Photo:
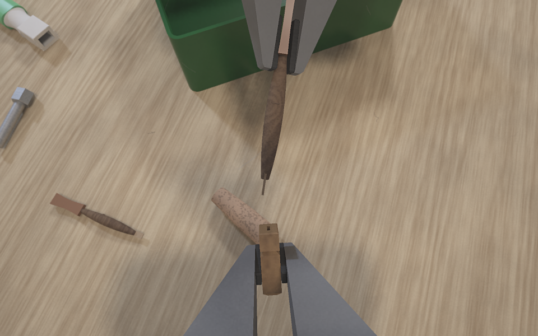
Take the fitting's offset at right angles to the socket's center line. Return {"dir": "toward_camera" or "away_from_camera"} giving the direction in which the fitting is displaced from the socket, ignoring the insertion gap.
{"dir": "away_from_camera"}
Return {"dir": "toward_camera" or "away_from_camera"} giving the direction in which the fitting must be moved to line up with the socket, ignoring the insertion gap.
{"dir": "toward_camera"}
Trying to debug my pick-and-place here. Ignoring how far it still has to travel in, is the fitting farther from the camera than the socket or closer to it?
Farther
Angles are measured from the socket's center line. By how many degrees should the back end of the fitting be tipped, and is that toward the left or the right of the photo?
11°, toward the left.
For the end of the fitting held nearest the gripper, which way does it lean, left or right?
right
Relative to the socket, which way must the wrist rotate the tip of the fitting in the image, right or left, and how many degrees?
Right, 11 degrees
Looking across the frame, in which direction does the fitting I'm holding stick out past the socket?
To the left.
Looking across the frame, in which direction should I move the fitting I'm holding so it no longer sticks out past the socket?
To the right.
